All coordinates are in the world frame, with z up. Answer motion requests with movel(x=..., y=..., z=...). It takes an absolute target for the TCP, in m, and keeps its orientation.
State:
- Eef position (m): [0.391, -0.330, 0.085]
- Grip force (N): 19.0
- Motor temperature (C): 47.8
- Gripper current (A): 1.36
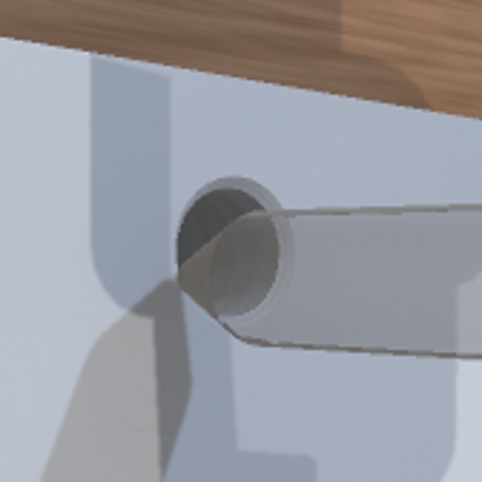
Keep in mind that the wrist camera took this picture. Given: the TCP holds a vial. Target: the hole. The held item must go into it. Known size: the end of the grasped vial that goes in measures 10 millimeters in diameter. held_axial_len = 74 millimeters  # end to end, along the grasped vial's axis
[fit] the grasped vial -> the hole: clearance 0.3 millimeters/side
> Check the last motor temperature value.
47.8 C
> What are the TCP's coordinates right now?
[0.391, -0.330, 0.085]
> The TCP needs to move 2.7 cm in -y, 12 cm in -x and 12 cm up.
movel(x=0.271, y=-0.357, z=0.205)
